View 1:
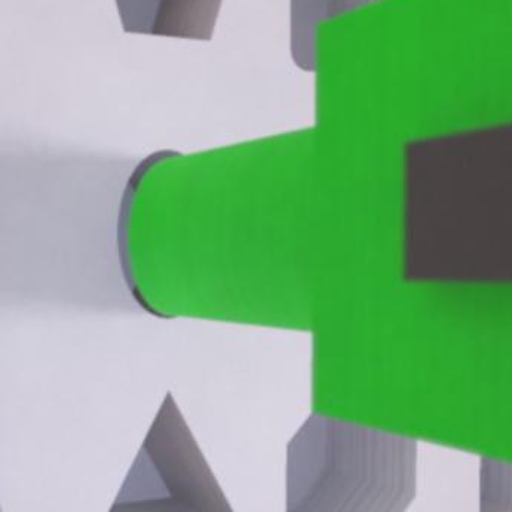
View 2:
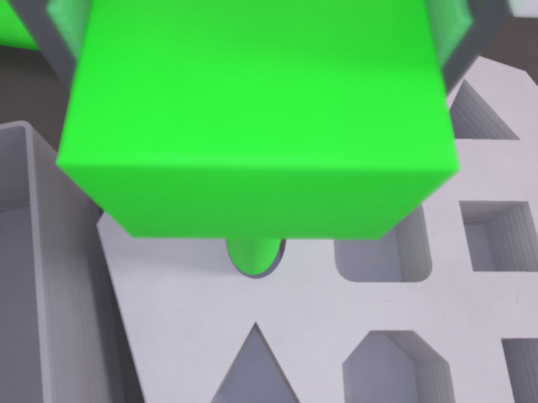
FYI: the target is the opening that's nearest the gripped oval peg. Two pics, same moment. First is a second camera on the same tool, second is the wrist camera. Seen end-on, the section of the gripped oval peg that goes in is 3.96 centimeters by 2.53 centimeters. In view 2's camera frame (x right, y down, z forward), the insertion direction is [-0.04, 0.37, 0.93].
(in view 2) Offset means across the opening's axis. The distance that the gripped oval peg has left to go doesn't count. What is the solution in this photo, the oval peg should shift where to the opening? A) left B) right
B

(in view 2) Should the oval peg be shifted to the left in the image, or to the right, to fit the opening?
It should be shifted to the right.

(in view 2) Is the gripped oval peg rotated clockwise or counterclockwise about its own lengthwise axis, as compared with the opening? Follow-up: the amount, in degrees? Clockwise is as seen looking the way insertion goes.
0°

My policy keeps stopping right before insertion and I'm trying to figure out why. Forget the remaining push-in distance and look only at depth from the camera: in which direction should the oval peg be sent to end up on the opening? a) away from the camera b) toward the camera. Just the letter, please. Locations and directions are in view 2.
a

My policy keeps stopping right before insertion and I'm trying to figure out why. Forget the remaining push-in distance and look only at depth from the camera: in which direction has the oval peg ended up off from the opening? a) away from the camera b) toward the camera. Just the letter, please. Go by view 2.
b

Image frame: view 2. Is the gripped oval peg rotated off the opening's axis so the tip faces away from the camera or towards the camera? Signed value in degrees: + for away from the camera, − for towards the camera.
1

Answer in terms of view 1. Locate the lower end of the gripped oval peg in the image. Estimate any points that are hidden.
(170, 237)

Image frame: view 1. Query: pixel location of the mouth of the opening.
(168, 234)

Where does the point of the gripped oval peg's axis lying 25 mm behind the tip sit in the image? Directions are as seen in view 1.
(225, 234)

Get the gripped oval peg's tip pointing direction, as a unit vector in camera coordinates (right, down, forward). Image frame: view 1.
[-0.37, -0.05, 0.93]

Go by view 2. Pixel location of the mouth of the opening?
(256, 233)

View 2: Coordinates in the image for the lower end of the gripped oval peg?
(253, 232)

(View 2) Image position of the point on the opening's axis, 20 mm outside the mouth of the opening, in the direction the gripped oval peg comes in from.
(256, 219)

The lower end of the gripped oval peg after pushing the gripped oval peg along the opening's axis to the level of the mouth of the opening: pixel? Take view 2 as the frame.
(253, 234)

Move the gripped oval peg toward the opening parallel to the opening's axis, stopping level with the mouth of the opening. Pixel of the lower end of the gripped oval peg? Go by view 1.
(163, 237)
